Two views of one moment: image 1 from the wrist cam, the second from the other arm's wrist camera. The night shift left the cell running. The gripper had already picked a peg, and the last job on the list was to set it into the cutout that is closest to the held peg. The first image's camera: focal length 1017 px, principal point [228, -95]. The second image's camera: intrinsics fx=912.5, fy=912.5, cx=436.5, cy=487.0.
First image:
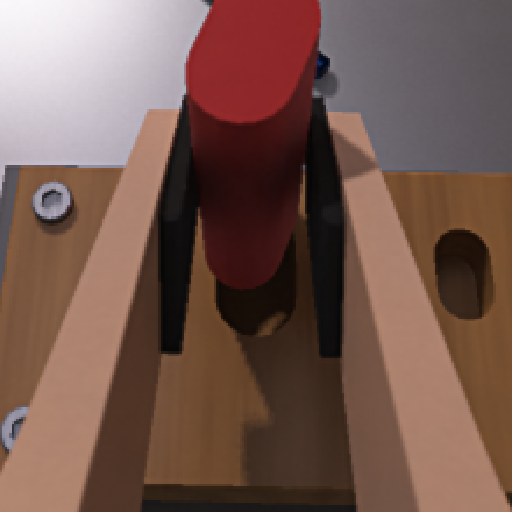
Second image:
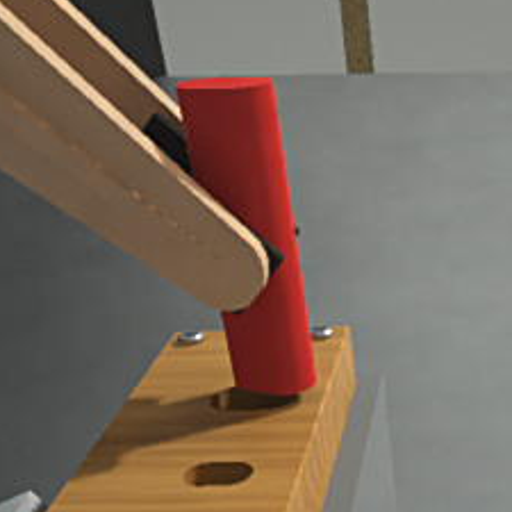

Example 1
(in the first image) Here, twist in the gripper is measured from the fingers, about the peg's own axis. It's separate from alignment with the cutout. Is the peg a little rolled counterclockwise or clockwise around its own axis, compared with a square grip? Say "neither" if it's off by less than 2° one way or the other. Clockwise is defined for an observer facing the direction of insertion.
clockwise
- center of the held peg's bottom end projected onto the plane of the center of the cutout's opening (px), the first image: [252, 235]
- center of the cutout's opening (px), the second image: [253, 397]
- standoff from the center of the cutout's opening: 3.0 mm

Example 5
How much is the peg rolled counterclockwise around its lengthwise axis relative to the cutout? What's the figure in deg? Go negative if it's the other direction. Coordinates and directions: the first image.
-22

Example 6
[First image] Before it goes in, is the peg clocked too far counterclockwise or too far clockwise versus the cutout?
clockwise
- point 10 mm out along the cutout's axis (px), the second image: [244, 348]
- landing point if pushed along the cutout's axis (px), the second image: [278, 395]
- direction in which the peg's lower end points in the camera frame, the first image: [0.02, 0.58, 0.81]
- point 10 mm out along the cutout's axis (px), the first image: [256, 245]

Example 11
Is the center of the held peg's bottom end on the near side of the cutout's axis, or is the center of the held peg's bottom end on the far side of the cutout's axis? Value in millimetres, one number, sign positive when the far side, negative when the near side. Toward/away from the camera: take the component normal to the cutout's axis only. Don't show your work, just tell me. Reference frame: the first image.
4.5

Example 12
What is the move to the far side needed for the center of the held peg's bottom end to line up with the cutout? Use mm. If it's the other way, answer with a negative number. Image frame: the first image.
-4.5
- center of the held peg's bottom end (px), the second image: [275, 380]
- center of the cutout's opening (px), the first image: [255, 269]
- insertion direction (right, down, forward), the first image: [0.02, 0.58, 0.81]

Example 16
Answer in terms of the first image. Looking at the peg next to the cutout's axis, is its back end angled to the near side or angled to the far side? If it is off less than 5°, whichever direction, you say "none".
none

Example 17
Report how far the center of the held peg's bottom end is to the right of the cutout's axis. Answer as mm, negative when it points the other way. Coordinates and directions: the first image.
-0.6
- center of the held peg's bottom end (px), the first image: [252, 227]

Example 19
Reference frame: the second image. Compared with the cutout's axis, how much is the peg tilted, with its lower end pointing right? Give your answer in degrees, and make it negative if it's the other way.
0
